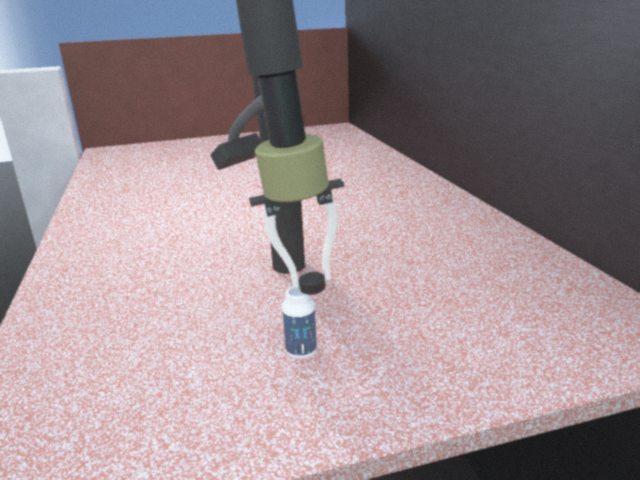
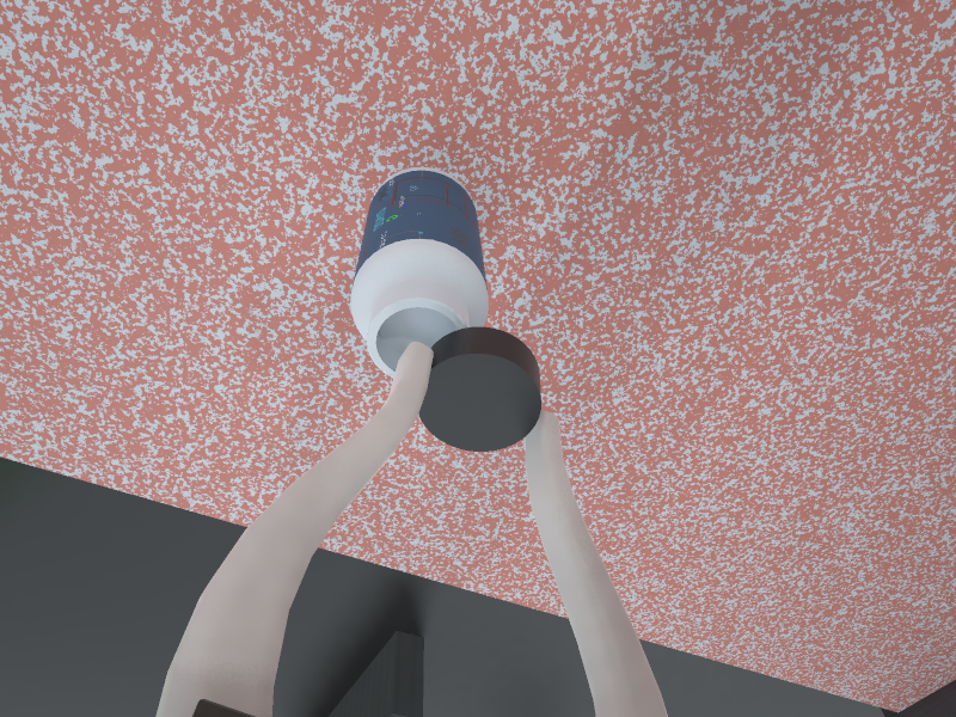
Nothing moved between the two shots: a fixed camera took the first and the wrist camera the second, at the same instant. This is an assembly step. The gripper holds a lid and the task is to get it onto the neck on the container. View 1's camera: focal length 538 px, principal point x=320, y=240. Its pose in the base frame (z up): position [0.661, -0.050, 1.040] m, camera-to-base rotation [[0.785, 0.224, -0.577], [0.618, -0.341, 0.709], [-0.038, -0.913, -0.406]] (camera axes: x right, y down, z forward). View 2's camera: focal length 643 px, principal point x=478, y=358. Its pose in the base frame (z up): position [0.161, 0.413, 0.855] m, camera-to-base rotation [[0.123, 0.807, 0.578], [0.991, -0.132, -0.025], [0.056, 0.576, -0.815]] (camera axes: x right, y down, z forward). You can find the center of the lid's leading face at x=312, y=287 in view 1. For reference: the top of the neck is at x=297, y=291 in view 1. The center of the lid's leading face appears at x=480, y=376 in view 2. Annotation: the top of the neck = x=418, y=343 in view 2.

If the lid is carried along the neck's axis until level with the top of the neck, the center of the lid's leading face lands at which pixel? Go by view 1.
x=312, y=289
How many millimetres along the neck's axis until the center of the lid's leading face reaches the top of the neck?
2.5 mm
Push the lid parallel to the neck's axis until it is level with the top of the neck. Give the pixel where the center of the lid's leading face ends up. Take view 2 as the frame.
x=480, y=371
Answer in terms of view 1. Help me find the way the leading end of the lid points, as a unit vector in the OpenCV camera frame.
[0.12, 0.88, 0.46]
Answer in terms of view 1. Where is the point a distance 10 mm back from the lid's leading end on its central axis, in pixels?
x=311, y=280
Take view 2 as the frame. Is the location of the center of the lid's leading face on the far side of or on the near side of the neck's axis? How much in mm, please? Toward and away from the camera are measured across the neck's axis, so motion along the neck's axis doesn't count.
10.3 mm to the far side
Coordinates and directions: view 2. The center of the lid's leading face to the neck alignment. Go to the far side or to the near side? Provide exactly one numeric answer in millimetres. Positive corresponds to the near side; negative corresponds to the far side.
10.3
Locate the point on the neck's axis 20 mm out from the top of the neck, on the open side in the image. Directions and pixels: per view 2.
x=417, y=387
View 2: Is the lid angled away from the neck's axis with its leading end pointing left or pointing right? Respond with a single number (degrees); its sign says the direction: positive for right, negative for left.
6
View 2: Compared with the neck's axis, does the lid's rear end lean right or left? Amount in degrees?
6° left
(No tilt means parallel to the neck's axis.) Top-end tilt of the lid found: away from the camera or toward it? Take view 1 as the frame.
The top end is tilted 3° toward the camera.
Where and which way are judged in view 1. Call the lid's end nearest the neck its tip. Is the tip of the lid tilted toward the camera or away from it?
away
